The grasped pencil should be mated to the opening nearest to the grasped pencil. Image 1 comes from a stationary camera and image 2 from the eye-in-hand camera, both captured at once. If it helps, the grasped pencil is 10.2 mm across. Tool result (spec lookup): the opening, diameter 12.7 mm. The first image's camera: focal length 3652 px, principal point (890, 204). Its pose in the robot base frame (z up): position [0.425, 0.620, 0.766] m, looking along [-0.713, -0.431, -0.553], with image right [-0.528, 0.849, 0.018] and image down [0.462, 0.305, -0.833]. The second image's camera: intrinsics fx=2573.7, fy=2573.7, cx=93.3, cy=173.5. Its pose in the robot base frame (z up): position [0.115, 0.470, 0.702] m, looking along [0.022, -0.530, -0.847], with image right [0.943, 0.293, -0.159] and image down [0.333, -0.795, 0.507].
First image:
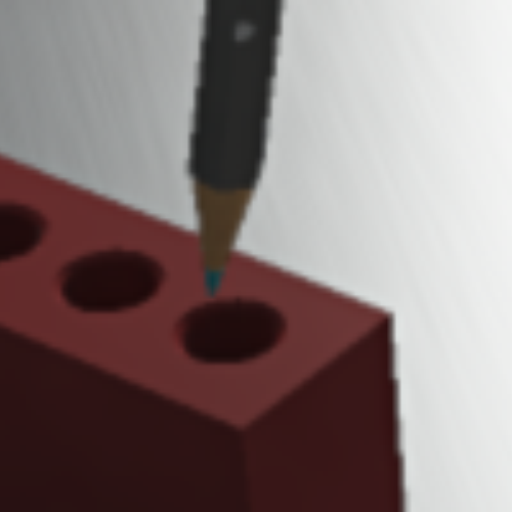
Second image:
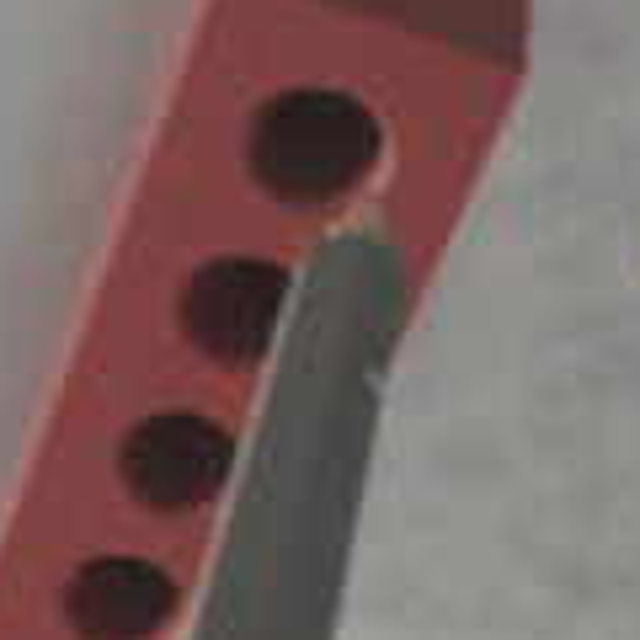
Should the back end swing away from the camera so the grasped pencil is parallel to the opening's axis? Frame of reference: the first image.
yes

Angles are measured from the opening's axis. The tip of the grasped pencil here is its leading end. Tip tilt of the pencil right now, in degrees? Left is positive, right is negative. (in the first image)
+10°

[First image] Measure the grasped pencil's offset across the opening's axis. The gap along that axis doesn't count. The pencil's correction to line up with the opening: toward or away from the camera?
Away
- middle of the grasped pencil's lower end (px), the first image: (211, 294)
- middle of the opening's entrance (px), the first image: (229, 330)
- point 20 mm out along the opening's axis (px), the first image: (216, 202)
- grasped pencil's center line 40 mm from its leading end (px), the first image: (241, 31)
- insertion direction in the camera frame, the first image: [-0.02, 0.83, 0.55]
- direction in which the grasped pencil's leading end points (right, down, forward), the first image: [-0.19, 0.81, 0.55]
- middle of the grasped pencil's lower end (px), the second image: (370, 199)
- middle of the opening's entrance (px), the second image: (318, 149)
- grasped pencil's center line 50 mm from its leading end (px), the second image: (309, 437)
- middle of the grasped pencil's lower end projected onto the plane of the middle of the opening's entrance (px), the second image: (377, 147)
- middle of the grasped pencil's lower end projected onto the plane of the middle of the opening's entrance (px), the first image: (217, 356)

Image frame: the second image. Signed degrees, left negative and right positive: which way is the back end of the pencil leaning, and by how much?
-3°

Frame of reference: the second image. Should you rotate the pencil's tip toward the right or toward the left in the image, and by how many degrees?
Toward the left, 3°
